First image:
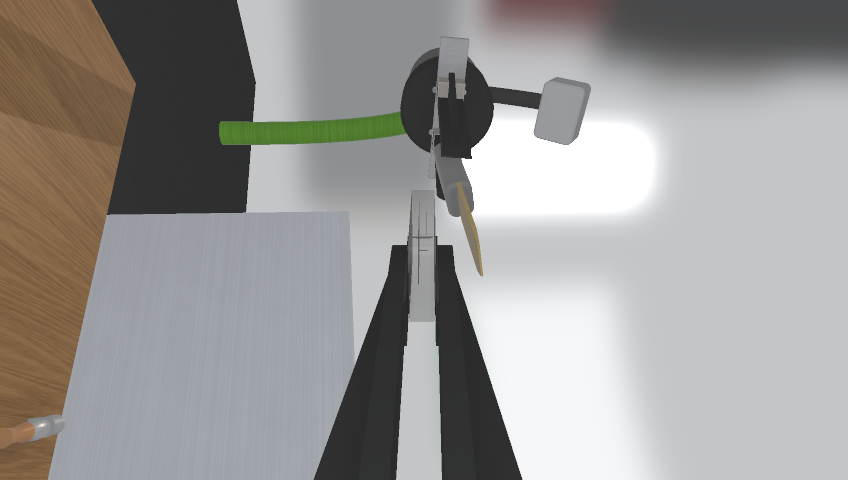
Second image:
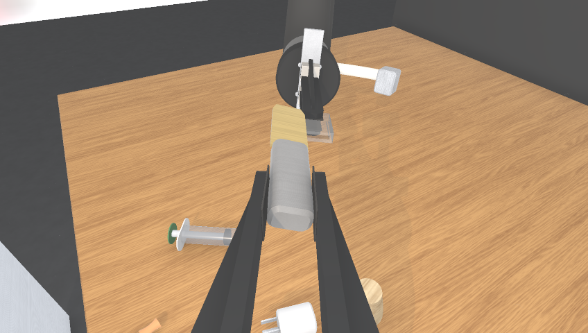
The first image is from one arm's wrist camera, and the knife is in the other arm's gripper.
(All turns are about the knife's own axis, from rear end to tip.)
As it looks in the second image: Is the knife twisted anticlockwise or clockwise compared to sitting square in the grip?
Clockwise
